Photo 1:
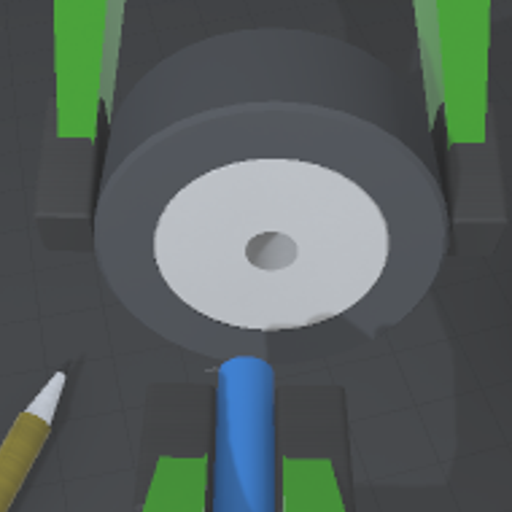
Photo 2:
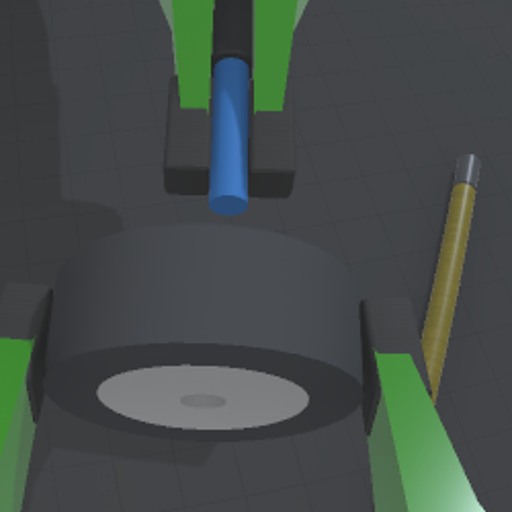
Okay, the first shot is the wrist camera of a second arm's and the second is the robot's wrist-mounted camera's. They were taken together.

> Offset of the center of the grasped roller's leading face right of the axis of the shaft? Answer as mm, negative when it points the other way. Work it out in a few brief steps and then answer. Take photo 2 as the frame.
Leading end at [206, 295], shaft at [228, 205]
Gap along the axis ≈ 19.2 mm
Pushed straight on, it lands at [210, 194]
Its miss has a component of 18.2 px left
Scale that way ≈ 5.71 px/mm
Offset = 18.2 / 5.71 = 3.2 mm
Answer: -3.2
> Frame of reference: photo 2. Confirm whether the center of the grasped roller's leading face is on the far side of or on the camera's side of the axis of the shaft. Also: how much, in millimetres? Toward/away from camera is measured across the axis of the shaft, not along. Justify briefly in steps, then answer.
Photo 2: leading end at [206, 295], shaft at [228, 205]
Photo 1: leading end at [271, 251], shaft at [245, 374]
Let g be the gap along the axis, d the offset away from photo 2's camera, and s the offset to the right in photo 2
s ≈ -3.2 mm
In photo 2 it looks 14.6 mm out along the axis: 0.85 g + 0.52 d + 0.01 s = 14.6
In photo 1 it looks 16.7 mm out along the axis: 0.76 g - 0.65 d + 0.01 s = 16.7
Solving: g = 19.2 mm, d = -3.3 mm
Answer: Camera's side, 3.3 mm
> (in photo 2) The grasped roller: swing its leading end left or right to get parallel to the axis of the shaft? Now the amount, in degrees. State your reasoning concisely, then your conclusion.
Leading end at [206, 295]
10 mm back along its center line: [204, 352]
If it were straight, that would be at [204, 352]
The difference has a component of 0.1 px right
At about 6.44 px/mm, that's 0.1 / 6.44 = 0.0 mm
Its back end leans asin(0.0 / 10) = 0° that way
Answer: 0°
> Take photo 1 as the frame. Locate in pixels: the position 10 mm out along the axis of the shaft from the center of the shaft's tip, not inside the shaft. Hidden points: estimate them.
[246, 317]
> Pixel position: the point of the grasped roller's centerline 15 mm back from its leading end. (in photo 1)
[270, 181]
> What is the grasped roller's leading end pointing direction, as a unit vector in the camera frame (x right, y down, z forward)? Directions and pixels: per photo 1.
[-0.01, 0.56, -0.83]
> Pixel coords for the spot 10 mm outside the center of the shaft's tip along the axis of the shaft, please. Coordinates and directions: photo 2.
[227, 255]
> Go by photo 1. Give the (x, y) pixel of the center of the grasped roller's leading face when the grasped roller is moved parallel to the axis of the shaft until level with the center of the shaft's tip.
[272, 357]
